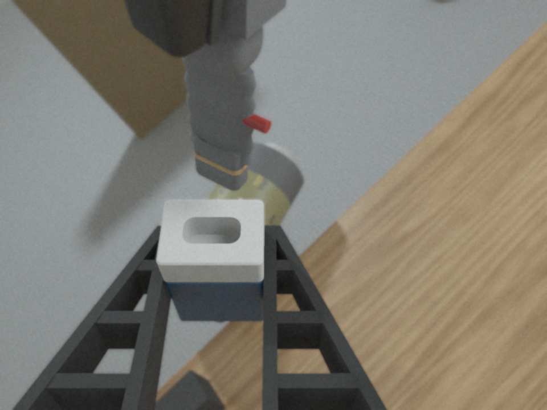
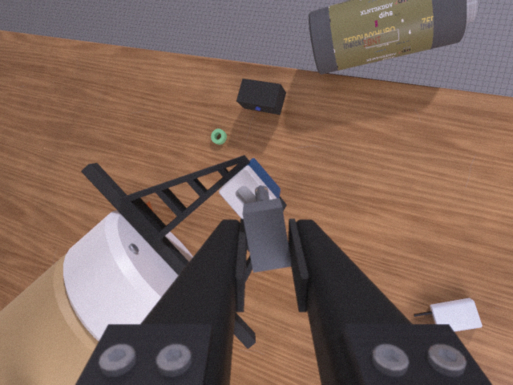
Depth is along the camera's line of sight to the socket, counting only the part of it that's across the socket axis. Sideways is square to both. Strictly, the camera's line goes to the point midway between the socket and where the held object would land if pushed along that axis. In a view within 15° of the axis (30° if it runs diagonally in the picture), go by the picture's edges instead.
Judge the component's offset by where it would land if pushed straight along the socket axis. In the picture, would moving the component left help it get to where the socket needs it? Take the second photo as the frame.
Yes

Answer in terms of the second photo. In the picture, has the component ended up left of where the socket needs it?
No

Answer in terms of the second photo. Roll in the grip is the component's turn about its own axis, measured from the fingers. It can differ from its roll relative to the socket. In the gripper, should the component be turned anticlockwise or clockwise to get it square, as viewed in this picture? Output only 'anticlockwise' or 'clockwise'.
clockwise

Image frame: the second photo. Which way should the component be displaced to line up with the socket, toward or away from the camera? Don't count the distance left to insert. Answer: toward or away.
away

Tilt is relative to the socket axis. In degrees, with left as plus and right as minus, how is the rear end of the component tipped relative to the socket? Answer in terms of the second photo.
-5°

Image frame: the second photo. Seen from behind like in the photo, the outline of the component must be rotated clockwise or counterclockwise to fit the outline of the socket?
counterclockwise

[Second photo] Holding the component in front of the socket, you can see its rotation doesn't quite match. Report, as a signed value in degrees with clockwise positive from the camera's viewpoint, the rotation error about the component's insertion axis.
+31 degrees

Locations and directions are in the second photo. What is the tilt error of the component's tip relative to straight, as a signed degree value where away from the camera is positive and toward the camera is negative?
+3°

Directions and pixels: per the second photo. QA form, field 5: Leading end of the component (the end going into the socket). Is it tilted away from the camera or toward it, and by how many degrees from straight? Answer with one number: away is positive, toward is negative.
3°

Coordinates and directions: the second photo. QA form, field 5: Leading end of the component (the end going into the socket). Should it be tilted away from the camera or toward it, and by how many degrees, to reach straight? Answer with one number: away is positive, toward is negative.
-3°
